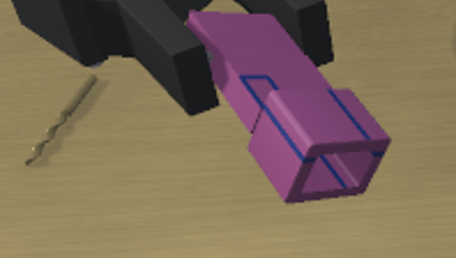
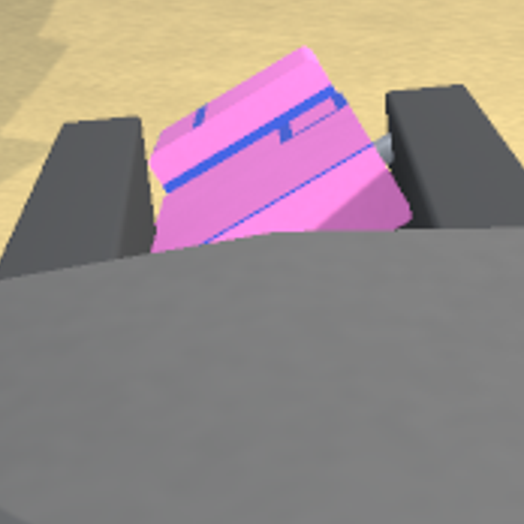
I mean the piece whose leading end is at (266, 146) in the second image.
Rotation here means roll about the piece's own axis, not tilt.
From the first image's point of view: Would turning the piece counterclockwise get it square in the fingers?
Yes
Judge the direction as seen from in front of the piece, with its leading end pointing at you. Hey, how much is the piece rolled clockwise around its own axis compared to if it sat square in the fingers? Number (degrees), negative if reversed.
26
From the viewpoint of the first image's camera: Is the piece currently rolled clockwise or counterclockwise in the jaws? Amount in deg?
Clockwise, 26 degrees
